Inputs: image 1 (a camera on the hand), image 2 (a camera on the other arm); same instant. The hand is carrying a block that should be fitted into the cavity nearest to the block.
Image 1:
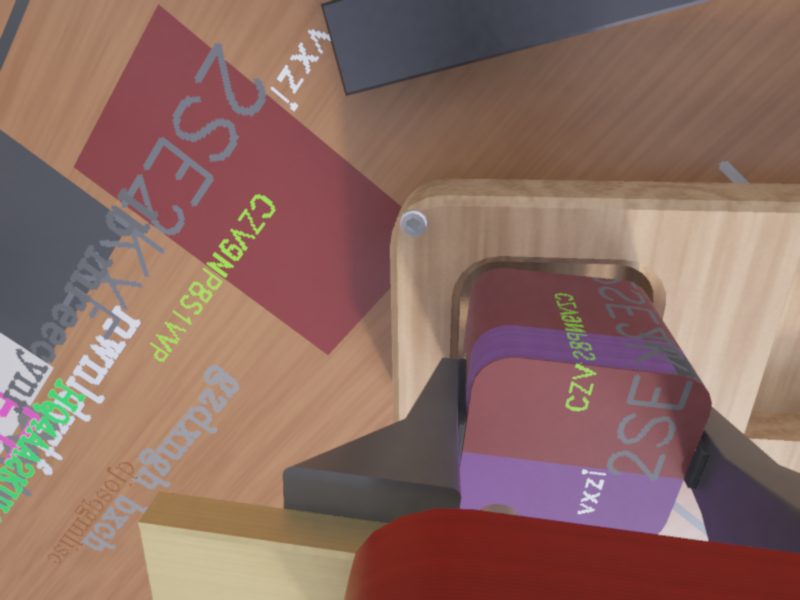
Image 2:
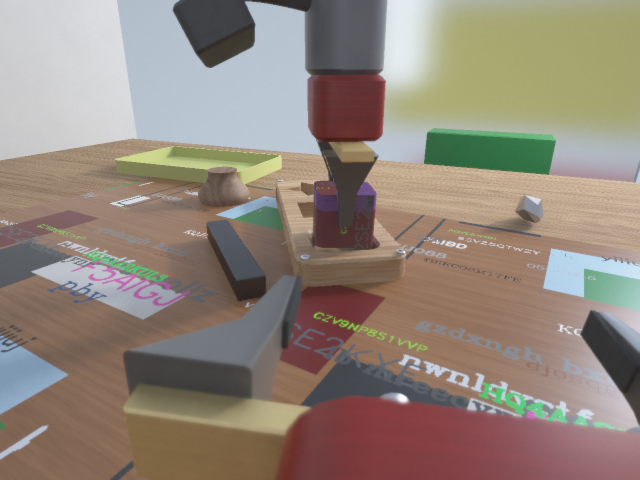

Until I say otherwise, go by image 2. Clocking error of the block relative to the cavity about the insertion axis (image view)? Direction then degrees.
CW 4.5 deg
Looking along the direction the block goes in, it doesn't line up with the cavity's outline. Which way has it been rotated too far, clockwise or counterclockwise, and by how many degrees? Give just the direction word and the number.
clockwise 4.5
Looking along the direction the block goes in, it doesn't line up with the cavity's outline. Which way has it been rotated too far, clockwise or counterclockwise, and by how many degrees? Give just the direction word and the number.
clockwise 4.5
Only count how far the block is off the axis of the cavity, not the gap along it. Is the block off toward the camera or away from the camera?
toward the camera
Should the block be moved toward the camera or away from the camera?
away from the camera
